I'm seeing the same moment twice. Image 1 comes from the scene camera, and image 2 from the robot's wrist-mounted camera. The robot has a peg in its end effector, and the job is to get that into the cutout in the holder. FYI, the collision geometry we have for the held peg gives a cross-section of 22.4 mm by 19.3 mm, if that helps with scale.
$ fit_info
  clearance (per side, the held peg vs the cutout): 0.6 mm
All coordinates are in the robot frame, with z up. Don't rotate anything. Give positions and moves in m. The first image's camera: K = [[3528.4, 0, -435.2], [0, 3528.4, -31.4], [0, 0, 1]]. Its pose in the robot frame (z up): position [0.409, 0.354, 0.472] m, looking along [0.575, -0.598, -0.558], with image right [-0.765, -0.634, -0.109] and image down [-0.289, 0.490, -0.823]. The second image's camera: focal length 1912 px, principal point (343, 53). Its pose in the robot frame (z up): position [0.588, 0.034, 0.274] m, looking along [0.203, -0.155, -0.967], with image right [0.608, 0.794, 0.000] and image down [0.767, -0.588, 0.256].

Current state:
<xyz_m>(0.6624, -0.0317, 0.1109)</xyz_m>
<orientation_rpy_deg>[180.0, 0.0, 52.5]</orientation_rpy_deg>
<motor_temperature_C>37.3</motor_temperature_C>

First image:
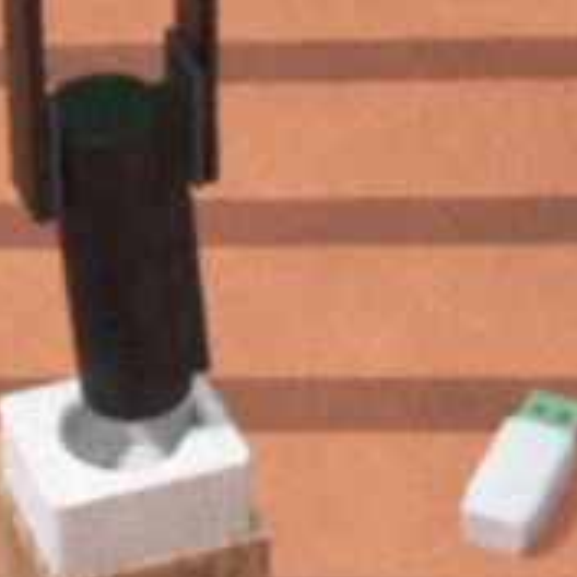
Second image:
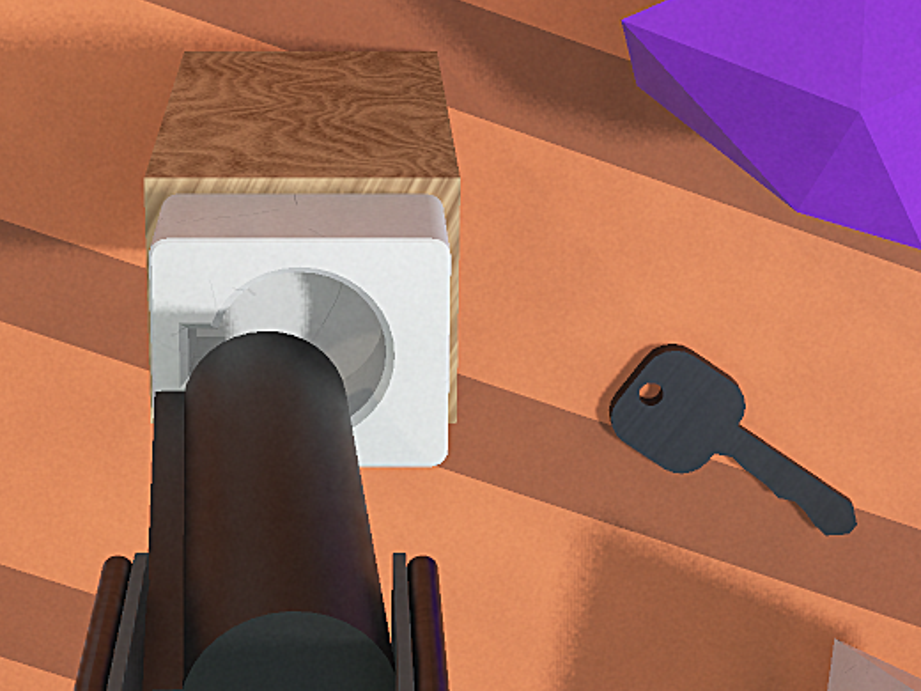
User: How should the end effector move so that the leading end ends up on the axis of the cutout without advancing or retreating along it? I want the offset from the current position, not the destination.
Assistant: (-0.0009, 0.0058, 0.0000)
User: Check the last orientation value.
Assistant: [180.0, 0.0, 52.5]
